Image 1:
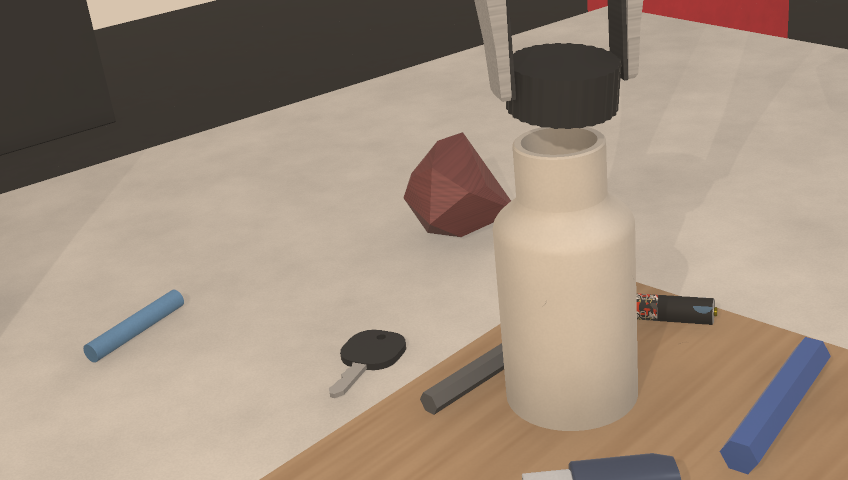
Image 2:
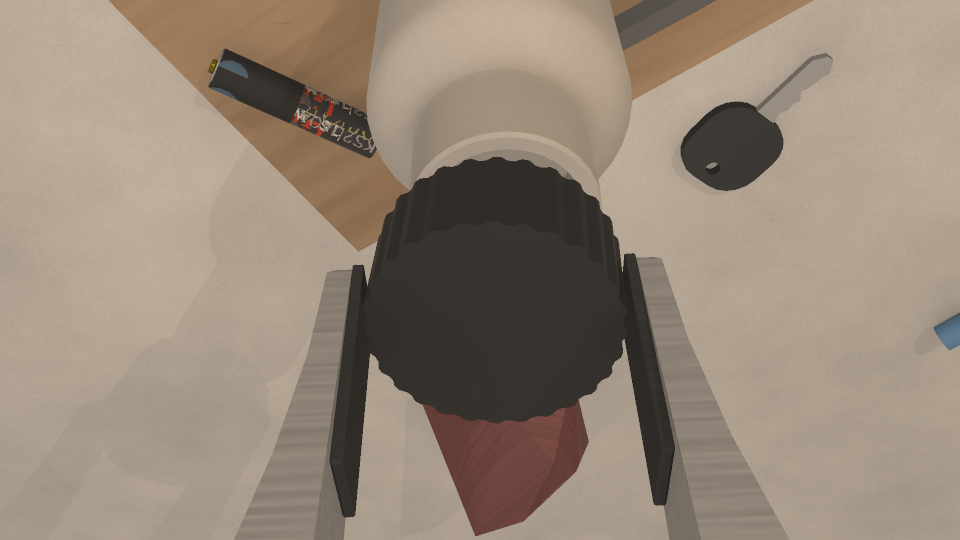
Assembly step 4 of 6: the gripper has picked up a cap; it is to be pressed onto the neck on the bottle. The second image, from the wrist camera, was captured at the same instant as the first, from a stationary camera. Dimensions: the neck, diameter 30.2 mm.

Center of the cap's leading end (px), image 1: [561, 107]
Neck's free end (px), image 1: [558, 140]
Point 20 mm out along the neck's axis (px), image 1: [555, 81]
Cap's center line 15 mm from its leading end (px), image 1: [563, 62]
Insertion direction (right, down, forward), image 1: [0.11, 0.90, 0.43]
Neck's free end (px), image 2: [505, 215]
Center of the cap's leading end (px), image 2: [497, 261]
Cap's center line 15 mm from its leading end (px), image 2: [494, 328]
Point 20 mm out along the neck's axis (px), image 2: [510, 303]
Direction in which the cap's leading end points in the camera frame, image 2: [0.05, -0.61, 0.79]
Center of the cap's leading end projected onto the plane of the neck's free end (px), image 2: [495, 215]
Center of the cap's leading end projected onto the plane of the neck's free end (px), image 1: [563, 139]
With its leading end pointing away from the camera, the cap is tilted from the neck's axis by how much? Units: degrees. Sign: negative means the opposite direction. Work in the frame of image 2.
4
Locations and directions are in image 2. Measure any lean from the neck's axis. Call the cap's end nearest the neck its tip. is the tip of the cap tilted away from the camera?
yes
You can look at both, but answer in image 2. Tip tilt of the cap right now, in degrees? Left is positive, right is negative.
-3°
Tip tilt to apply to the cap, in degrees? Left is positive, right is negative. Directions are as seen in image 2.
+3°
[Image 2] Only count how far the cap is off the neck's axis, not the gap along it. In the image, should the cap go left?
No
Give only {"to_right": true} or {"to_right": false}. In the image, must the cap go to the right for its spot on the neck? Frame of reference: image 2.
{"to_right": true}
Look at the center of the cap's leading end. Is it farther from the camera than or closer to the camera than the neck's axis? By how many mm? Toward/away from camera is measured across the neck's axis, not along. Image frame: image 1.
Farther, 0.3 mm
